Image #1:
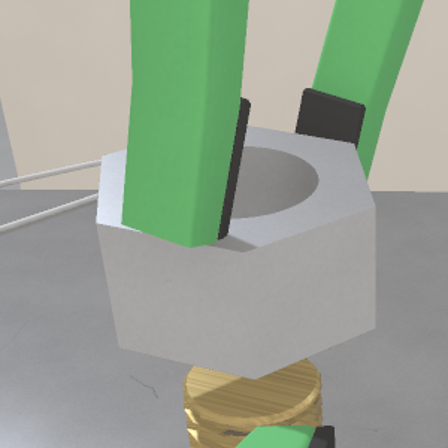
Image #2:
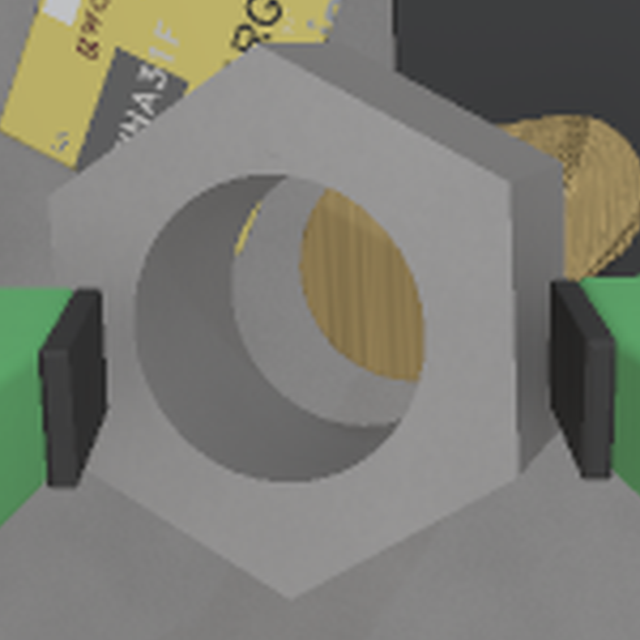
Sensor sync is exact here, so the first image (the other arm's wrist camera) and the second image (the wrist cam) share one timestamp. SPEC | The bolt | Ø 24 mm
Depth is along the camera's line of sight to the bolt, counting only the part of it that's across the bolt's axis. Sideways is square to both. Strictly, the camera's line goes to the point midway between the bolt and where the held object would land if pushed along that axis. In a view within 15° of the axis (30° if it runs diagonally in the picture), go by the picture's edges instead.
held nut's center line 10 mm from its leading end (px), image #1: (240, 244)
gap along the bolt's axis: 14.9 mm

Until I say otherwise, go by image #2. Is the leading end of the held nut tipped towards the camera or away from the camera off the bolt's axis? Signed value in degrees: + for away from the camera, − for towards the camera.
0
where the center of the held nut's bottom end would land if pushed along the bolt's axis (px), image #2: (404, 271)
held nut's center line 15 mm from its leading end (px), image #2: (298, 320)

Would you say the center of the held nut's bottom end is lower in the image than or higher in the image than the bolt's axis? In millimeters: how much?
0.1 mm lower

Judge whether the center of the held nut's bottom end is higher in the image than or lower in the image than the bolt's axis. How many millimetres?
0.1 mm lower
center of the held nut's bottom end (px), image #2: (356, 293)
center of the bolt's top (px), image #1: (251, 379)
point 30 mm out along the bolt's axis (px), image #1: (236, 213)
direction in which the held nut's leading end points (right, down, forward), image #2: [0.35, -0.20, 0.91]
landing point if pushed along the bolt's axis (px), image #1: (252, 379)
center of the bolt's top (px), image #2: (405, 269)
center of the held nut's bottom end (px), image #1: (245, 302)

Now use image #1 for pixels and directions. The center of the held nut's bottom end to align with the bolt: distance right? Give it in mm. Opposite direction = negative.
-0.1

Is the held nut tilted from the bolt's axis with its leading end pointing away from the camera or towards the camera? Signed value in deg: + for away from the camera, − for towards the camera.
0
